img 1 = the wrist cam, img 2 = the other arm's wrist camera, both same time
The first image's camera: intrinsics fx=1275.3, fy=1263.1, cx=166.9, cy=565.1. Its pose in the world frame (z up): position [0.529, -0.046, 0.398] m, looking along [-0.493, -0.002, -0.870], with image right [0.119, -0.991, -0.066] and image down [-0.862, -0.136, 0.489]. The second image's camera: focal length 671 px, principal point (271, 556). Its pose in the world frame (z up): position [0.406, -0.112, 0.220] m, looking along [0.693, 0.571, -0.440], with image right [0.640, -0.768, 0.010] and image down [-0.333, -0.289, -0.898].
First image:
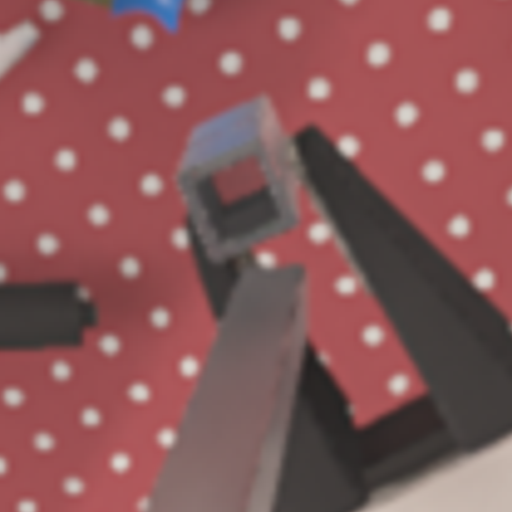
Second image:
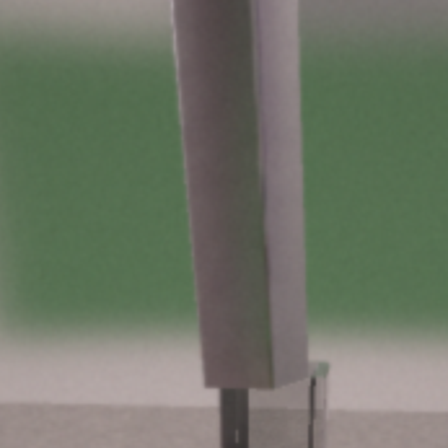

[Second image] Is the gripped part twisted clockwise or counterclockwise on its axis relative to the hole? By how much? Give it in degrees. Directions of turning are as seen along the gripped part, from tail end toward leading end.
Clockwise, 20°
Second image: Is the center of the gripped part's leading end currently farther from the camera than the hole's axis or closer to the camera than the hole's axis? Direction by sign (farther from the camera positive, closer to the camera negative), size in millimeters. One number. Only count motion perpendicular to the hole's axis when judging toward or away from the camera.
-16
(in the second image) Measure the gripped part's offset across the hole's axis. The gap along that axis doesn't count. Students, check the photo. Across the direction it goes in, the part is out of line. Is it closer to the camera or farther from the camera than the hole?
Closer
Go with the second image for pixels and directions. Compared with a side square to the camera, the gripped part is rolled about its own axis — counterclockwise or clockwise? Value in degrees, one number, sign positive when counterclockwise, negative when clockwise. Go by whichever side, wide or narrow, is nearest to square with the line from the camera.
-29
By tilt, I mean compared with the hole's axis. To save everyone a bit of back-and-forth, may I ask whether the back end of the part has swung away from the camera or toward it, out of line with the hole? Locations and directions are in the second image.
Away
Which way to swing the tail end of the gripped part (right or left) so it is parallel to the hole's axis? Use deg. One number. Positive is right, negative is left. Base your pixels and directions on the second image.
4
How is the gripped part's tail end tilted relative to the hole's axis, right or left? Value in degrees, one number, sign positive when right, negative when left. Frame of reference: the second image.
-4
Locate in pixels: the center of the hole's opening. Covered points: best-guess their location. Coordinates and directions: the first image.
(237, 201)
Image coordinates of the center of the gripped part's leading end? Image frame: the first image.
(275, 296)
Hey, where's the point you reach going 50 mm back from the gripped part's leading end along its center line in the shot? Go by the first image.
(242, 408)
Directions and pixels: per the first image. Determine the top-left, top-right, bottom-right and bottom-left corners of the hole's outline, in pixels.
(192, 183), (256, 154), (283, 218), (220, 246)
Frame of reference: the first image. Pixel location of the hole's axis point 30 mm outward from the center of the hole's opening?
(231, 250)
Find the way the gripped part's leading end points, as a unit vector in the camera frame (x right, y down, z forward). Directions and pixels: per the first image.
[0.16, -0.46, 0.87]
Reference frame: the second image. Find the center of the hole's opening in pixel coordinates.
(277, 367)
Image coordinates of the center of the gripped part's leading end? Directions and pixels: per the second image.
(257, 382)
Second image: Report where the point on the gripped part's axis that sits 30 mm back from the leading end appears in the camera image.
(240, 96)
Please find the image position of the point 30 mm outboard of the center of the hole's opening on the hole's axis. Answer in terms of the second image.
(280, 124)
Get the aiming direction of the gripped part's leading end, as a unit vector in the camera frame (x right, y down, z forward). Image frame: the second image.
[0.05, 0.93, 0.38]
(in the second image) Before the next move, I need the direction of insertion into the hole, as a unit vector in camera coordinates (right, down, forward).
[-0.01, 0.91, 0.42]
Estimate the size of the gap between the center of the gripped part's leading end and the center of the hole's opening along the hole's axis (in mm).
1 mm
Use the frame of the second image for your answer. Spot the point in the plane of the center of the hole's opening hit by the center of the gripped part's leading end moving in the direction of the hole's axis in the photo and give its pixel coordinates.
(257, 387)
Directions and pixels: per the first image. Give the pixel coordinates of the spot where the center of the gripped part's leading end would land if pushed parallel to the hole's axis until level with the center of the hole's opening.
(275, 295)
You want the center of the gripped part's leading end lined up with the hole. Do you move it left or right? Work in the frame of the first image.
Left
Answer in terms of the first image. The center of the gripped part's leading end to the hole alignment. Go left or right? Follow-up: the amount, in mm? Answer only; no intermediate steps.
Left, 6 mm
